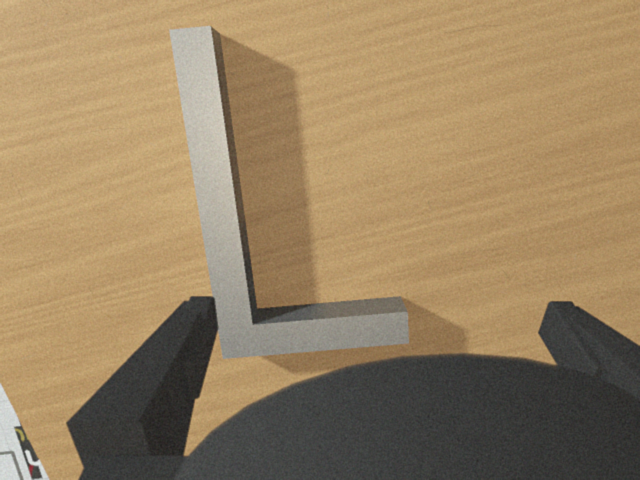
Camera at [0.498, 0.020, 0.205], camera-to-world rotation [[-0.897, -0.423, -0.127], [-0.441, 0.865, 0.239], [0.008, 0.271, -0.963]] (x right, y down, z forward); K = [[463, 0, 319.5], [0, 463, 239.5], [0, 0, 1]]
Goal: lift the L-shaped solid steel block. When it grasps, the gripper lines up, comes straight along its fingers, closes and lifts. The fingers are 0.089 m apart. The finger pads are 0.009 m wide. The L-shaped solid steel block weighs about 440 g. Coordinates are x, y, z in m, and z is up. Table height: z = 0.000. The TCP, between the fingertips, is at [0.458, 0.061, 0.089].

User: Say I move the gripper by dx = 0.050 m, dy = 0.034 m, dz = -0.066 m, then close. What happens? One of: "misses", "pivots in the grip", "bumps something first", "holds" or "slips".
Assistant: misses

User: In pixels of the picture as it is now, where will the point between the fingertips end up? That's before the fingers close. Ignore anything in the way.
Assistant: [214, 267]

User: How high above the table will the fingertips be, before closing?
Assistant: 0.023 m

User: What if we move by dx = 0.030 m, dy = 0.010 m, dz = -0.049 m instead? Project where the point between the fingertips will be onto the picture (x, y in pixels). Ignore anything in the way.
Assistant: [279, 249]

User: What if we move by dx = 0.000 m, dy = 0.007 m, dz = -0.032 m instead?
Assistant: [358, 292]

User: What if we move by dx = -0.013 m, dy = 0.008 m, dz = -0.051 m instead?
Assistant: [381, 290]
